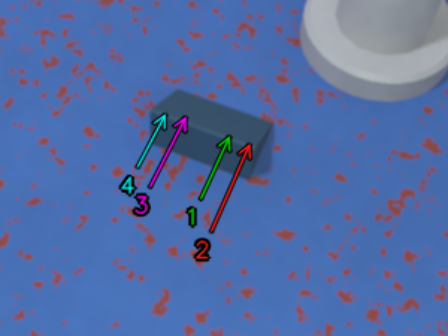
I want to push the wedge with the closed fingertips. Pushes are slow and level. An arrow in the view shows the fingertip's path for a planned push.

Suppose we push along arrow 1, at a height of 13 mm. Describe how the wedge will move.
It slides, and turns counterclockwise by about 25° (seen from above).
